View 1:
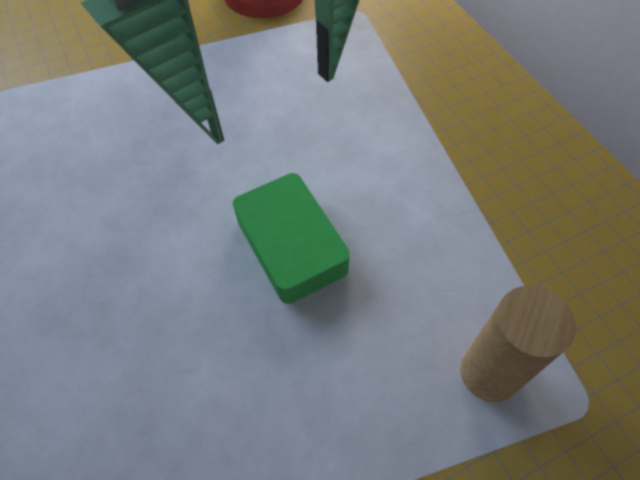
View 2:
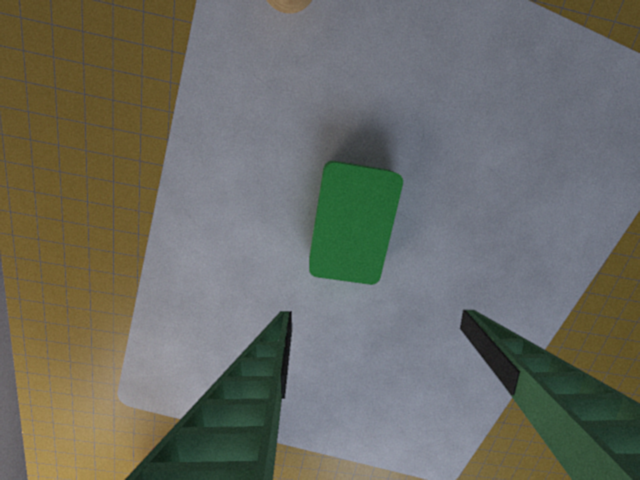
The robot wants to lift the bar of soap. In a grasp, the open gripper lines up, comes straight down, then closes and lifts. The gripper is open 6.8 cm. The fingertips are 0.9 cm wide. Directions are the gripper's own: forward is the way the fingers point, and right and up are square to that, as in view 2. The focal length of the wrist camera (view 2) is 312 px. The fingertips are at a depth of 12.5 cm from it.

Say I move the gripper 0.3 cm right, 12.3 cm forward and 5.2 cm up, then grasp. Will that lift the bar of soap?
No.
